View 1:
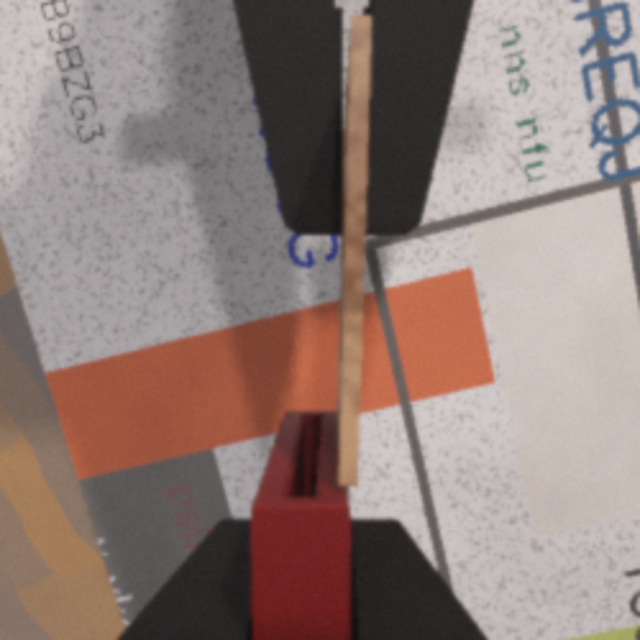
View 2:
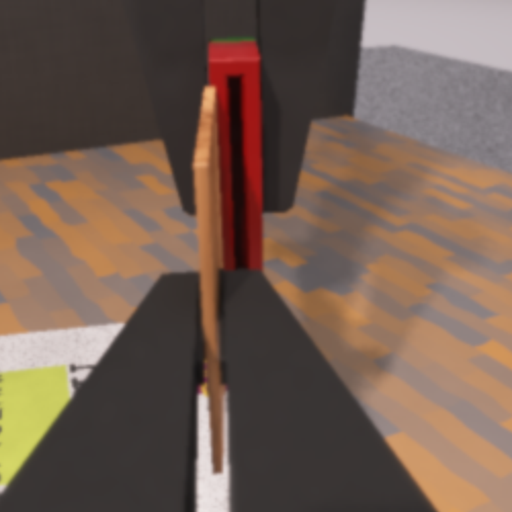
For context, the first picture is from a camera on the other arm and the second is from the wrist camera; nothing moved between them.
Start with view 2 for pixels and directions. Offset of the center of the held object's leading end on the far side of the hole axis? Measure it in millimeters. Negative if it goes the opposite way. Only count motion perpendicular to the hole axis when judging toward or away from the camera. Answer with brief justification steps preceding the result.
View 2: leading end at (216, 219), hole at (239, 213)
View 1: leading end at (345, 441), hole at (308, 446)
Let g be the gap along the axis, d the offset away from view 2's camera, and s the offset to the right in view 2
s ≈ -5.4 mm
In view 2 it looks 1.0 mm out along the axis: 0.38 g + 0.92 d + 0.04 s = 1.0
In view 1 it looks 0.6 mm out along the axis: 0.98 g + 0.18 d = 0.6
Solving: g = 0.4 mm, d = 1.2 mm
Answer: 1.2
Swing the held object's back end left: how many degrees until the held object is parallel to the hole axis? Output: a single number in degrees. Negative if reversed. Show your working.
Leading end at (216, 219)
50 mm back along its center line: (210, 334)
If it were straight, that would be at (216, 332)
The difference has a component of 6.5 px left
At about 5.78 px/mm, that's 6.5 / 5.78 = 1.1 mm
Its back end leans asin(1.1 / 50) = 1° that way, so its leading end points right
Answer: -1
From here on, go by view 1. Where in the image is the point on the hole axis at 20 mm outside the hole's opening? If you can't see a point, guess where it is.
(307, 308)
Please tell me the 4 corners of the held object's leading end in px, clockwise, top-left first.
(336, 413), (348, 413), (357, 486), (339, 486)
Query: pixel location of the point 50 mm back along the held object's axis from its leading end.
(354, 83)
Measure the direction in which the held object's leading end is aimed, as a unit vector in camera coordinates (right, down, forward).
[-0.02, 0.98, 0.22]
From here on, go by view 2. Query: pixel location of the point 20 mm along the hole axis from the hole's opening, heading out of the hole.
(241, 249)
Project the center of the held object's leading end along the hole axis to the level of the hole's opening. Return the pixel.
(216, 218)
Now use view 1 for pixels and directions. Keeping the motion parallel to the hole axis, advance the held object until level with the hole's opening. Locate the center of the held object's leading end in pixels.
(345, 444)
